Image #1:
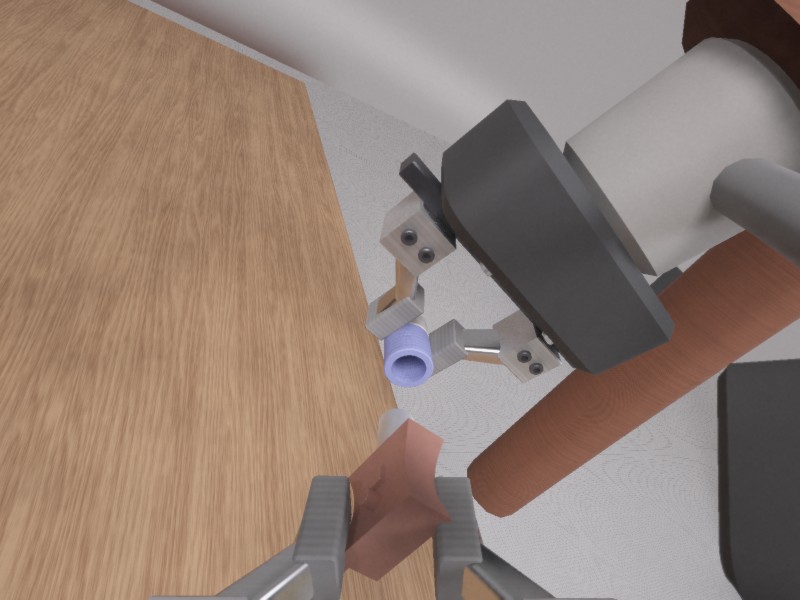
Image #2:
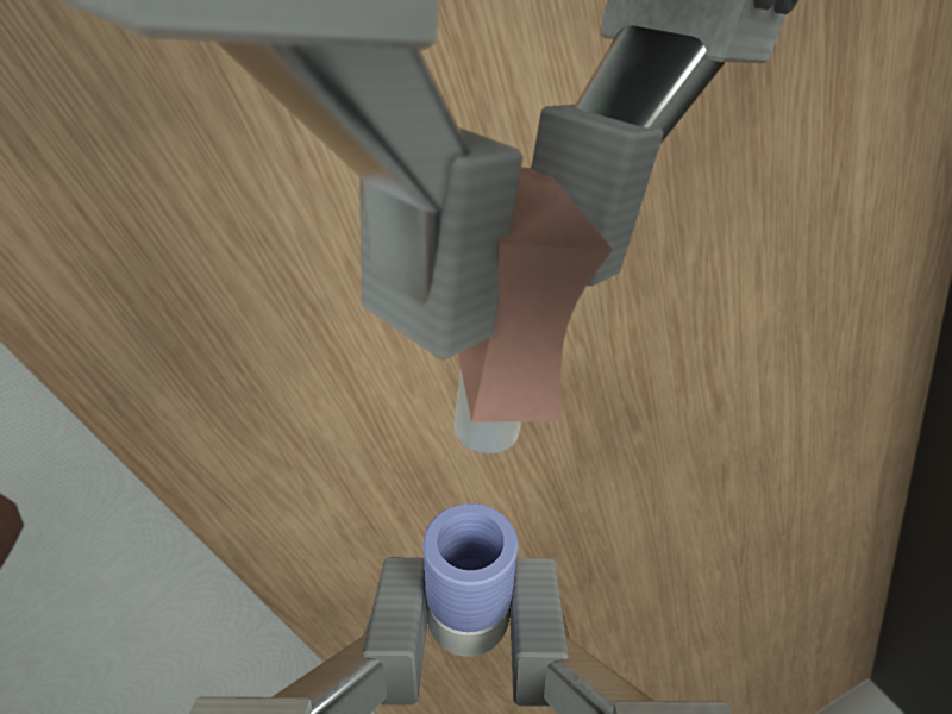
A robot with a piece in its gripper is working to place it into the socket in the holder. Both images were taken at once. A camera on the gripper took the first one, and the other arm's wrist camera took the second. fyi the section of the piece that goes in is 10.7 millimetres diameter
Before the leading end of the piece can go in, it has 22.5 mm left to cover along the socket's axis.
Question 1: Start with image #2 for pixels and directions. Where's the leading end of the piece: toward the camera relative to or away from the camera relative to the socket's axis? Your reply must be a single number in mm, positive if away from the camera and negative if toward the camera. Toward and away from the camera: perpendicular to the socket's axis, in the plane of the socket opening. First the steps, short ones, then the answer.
Image #2: tip at (485, 430), socket at (470, 540)
Image #1: tip at (396, 421), socket at (408, 369)
Let g be the gap along the axis, d the offset away from image #2's camera, and s the offset to the right in image #2
s ≈ 1.9 mm
In image #2 it looks 16.9 mm out along the axis: 0.58 g + 0.81 d - 0.01 s = 16.9
In image #1 it looks -4.9 mm across the axis (right is positive): -0.79 d - 0.61 s = -4.9
Solving: g = 22.6 mm, d = 4.7 mm
=> +4.7
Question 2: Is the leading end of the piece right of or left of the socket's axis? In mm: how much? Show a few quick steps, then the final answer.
Tip at (485, 430), socket at (470, 540)
Gap along the axis ≈ 22.5 mm
Pushed straight in, it lands at (481, 518)
Its miss has a component of 10.3 px right
Scale that way ≈ 5.41 px/mm
Offset = 10.3 / 5.41 = 1.9 mm
=> right, 1.9 mm
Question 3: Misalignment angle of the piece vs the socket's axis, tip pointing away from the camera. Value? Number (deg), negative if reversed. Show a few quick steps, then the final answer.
If it were straight, the piece would be seen about 47° from end-on
It's seen about 47° from end-on
Its back end leans 47 - 47 = 0°
=> 0
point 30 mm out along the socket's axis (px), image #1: (414, 436)
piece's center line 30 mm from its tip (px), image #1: (393, 507)
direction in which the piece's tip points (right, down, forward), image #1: [0.00, -0.43, 0.90]
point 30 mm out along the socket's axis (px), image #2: (474, 414)
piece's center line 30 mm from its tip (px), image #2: (515, 263)
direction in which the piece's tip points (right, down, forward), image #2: [-0.13, 0.80, 0.58]
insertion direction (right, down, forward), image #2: [-0.04, 0.82, 0.57]
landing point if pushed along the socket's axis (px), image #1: (394, 373)
